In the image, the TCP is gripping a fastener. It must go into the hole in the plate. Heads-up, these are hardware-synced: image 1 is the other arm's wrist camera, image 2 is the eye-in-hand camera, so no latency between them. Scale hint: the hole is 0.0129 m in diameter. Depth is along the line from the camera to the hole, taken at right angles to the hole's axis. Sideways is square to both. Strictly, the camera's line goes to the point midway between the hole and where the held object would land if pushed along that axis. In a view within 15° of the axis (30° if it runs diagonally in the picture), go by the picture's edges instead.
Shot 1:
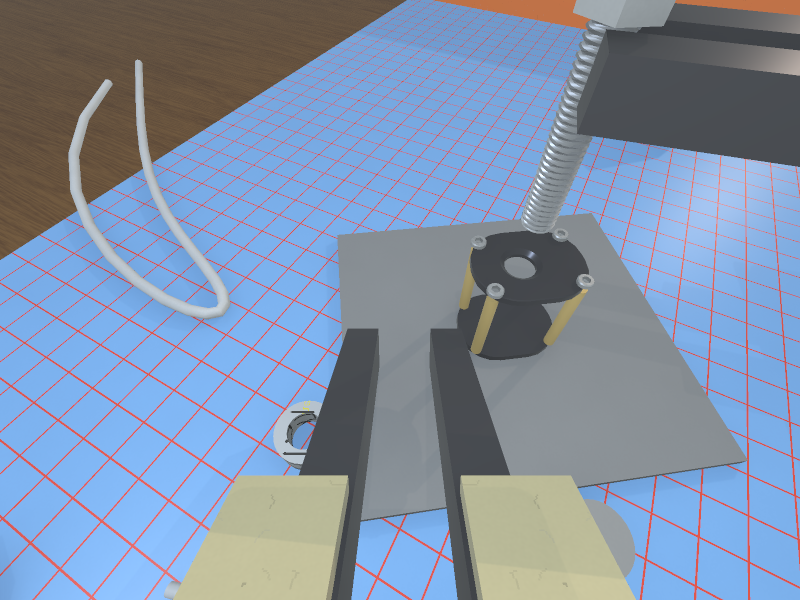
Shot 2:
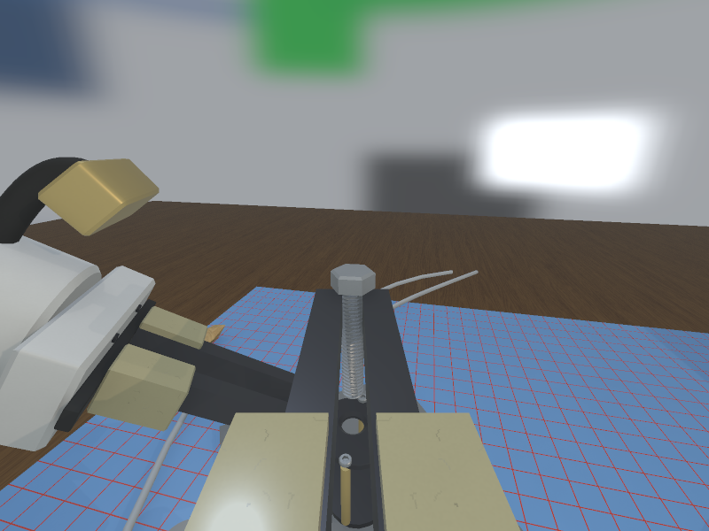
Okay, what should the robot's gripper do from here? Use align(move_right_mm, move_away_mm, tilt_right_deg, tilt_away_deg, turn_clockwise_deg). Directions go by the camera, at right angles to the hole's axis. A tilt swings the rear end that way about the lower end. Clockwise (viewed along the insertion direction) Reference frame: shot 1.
align(0.1, 0.2, 0, 0, 0)
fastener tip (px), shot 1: x=536, y=222
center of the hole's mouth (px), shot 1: x=521, y=263
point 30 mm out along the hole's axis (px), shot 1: x=544, y=203
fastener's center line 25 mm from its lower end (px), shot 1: x=560, y=160
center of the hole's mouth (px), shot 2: x=352, y=422
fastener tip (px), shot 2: x=352, y=391
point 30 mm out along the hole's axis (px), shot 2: x=353, y=379
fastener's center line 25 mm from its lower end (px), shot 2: x=352, y=353
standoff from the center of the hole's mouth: 21.6 mm
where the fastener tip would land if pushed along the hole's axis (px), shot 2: x=352, y=422
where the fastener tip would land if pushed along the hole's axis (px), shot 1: x=521, y=263
